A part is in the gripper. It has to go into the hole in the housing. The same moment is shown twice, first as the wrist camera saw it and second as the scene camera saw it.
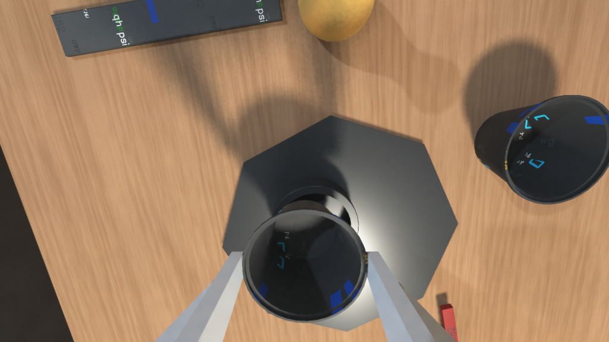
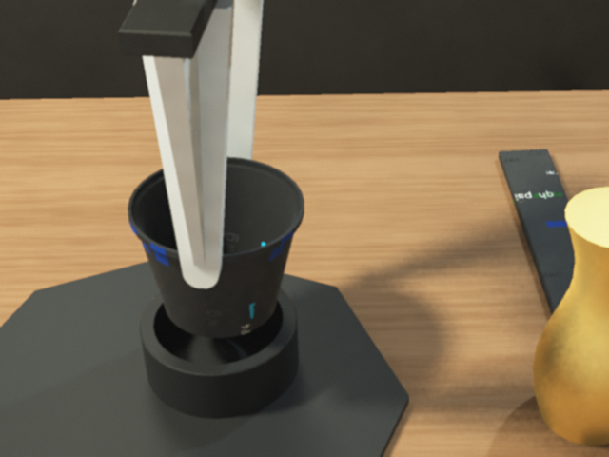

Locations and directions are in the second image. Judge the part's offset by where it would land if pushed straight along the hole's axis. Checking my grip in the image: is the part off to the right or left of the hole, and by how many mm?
Right, 1.4 mm
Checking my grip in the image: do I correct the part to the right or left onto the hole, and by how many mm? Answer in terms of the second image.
Left, 1.4 mm
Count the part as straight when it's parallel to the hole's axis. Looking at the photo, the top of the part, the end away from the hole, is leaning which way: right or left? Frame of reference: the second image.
right
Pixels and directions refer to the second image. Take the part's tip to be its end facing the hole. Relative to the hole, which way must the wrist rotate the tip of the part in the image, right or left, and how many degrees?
Right, 2 degrees
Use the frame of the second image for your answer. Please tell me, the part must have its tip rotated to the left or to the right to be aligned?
To the right.
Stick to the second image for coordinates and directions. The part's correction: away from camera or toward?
Toward the camera.
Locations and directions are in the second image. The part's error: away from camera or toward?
Away from the camera.
